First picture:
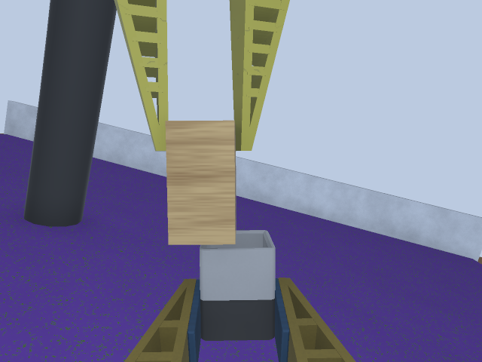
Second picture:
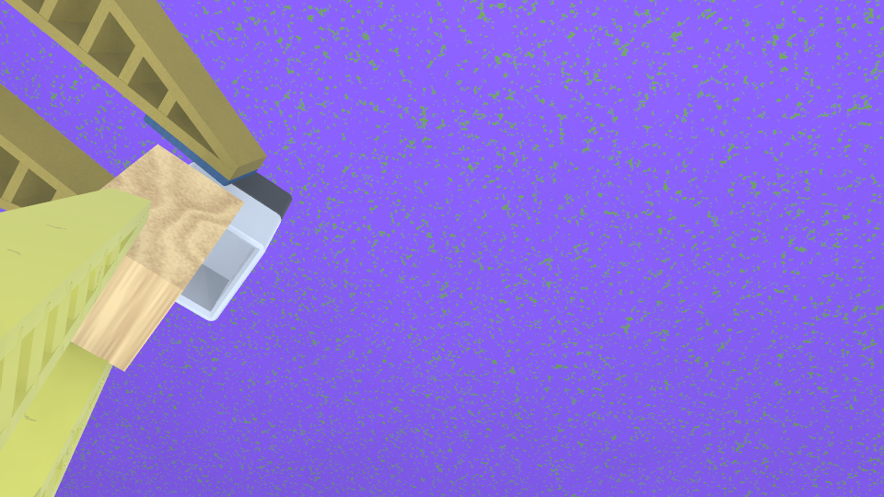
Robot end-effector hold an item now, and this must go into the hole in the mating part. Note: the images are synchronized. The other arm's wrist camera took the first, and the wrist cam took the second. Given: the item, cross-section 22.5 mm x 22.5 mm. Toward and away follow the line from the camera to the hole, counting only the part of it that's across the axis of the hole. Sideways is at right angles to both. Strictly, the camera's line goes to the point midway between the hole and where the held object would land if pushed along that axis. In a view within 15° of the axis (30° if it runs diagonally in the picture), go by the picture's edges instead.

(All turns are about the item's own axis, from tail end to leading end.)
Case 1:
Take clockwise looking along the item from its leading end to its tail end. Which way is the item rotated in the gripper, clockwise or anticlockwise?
Anticlockwise
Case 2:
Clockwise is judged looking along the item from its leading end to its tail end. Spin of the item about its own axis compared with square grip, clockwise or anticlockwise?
Anticlockwise
